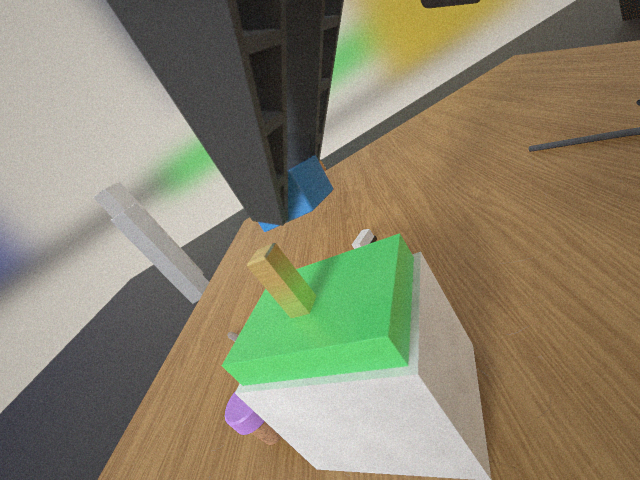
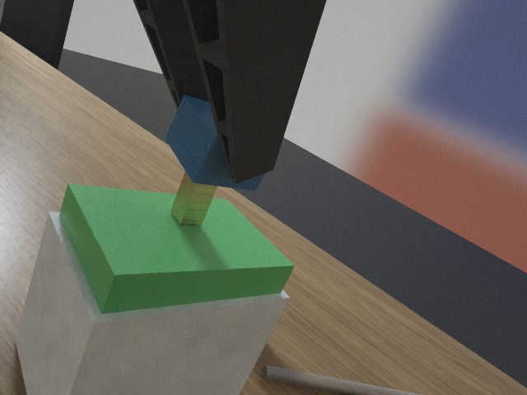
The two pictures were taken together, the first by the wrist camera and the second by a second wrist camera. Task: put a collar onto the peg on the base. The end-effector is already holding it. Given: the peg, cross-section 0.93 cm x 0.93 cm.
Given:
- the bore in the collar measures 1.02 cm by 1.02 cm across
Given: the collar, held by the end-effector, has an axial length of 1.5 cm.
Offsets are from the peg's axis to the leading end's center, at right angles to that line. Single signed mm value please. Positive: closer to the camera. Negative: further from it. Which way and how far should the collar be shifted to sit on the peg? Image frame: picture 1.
7

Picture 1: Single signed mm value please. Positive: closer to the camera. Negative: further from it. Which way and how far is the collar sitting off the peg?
-7

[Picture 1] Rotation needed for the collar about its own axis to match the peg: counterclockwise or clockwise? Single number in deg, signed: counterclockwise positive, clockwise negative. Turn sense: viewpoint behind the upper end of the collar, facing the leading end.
+1

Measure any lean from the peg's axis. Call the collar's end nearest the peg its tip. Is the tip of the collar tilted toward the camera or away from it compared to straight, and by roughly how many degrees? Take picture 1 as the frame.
Toward the camera, 7°

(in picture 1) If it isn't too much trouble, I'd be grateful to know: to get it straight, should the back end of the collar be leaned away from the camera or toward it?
Toward

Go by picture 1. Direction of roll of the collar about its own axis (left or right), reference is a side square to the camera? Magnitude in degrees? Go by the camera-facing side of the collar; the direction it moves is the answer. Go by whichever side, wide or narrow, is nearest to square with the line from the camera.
32° left

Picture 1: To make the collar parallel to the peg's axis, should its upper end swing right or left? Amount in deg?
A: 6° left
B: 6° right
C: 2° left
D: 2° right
A

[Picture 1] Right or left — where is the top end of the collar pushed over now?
It is pushed over to the right.

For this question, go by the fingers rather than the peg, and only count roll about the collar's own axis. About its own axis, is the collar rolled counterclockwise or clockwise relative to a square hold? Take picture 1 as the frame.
counterclockwise
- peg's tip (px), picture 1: (260, 253)
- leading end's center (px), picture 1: (300, 210)
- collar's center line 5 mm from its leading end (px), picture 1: (293, 199)
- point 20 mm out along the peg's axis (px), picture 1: (224, 208)
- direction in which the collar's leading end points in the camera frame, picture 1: [0.48, 0.84, 0.24]
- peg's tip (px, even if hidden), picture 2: (211, 151)
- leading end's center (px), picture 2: (210, 164)
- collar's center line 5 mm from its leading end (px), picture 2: (217, 151)
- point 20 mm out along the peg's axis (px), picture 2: (232, 99)
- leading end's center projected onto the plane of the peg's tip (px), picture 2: (208, 170)
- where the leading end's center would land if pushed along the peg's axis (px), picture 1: (302, 214)
